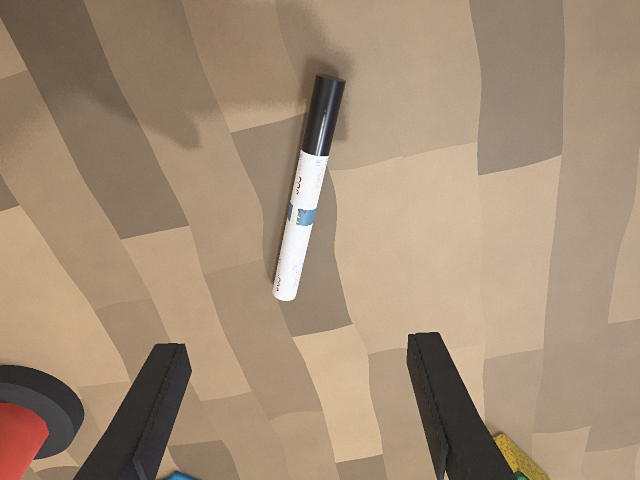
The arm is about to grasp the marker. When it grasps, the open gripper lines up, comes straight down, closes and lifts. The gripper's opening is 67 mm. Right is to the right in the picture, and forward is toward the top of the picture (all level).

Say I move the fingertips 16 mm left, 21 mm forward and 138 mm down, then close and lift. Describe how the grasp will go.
It's held firmly, and lifts cleanly.

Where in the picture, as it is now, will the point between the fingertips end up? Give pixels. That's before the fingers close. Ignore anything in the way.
[278, 152]

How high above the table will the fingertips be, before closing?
5 mm
